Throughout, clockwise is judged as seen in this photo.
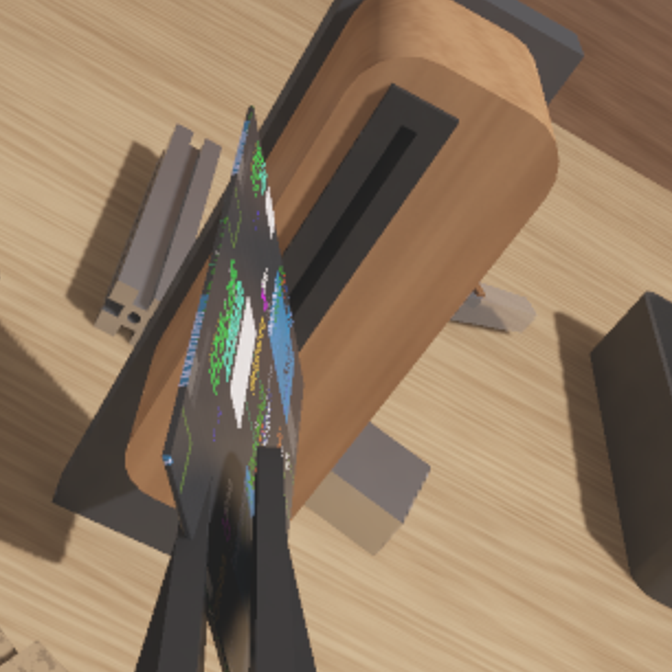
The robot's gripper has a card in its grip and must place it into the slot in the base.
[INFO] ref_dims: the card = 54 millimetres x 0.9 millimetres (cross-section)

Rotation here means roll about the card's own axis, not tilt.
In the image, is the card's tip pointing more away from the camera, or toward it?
Away
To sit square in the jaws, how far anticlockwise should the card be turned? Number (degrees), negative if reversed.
-12.2
